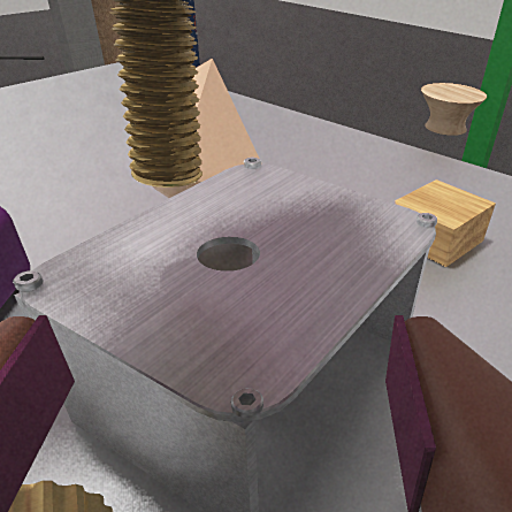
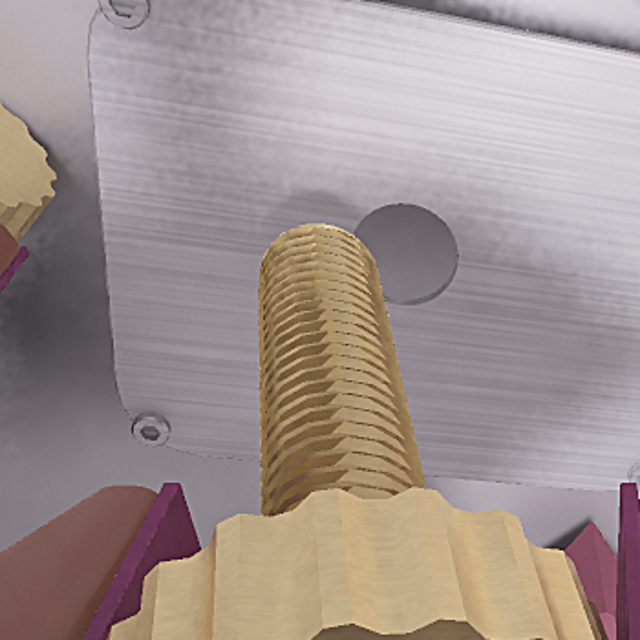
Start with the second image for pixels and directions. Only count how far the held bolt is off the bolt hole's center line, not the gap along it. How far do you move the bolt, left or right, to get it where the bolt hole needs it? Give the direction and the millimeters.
12 mm right
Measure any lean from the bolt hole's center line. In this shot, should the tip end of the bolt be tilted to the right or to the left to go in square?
It should be tilted to the right.
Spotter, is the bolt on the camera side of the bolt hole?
Yes
